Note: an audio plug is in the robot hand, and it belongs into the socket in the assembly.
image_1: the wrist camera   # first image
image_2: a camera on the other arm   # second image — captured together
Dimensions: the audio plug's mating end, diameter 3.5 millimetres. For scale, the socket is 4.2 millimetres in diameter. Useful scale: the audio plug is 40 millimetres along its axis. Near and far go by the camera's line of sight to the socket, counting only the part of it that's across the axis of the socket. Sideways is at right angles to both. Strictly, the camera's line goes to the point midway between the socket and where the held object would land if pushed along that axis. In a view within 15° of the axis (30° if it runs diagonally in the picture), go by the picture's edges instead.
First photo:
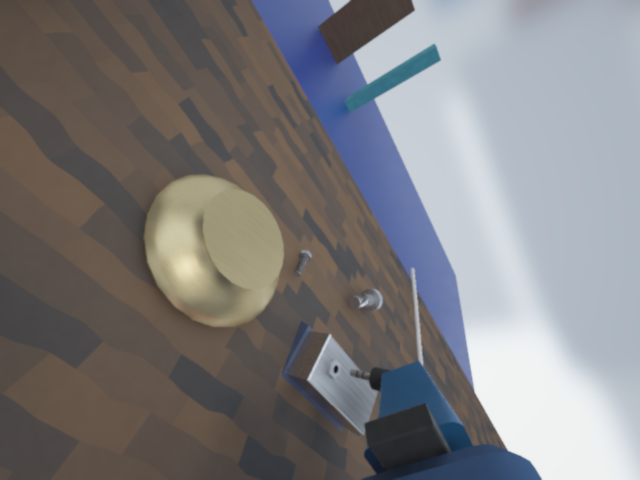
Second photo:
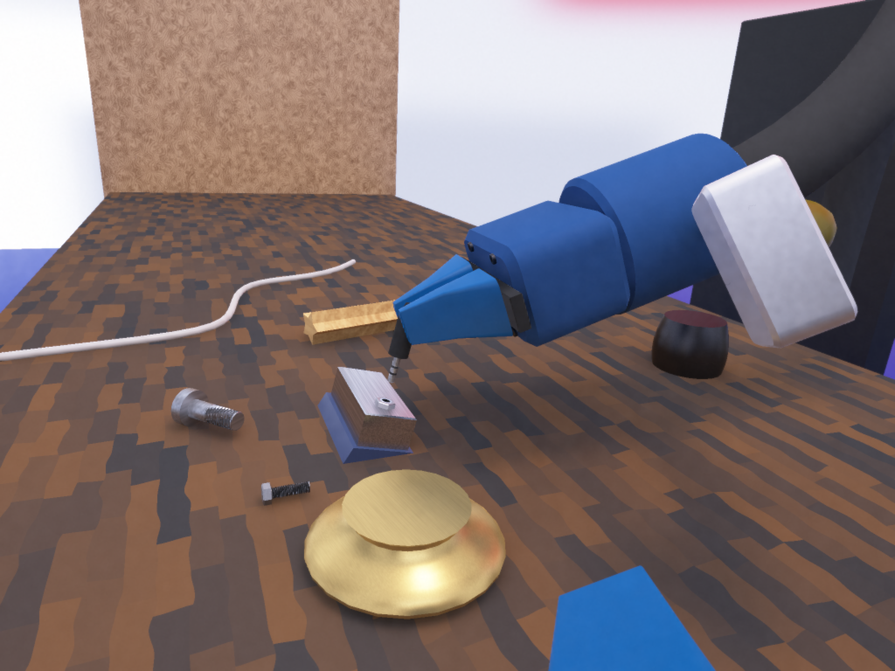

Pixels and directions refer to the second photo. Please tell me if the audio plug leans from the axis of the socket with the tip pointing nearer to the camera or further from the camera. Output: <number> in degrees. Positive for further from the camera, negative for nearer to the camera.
0.0

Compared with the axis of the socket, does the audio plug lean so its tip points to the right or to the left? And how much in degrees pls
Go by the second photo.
0.0°

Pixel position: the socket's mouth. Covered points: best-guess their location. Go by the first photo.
(335, 369)

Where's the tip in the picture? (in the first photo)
(351, 372)

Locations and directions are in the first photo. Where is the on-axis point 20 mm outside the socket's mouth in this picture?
(367, 377)

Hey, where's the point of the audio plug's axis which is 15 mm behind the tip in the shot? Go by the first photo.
(376, 378)

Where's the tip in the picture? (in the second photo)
(390, 381)

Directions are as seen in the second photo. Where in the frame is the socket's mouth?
(385, 400)

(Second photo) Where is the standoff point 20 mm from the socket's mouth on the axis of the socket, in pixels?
(396, 363)

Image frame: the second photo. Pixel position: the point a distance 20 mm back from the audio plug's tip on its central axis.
(401, 343)

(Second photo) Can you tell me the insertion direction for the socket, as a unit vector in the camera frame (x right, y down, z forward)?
[-0.28, 0.94, 0.22]

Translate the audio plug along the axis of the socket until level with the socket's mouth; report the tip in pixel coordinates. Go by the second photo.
(385, 400)

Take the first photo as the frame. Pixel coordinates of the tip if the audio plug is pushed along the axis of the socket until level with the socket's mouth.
(336, 368)

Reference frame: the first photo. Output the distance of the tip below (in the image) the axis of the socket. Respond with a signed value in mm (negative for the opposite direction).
0
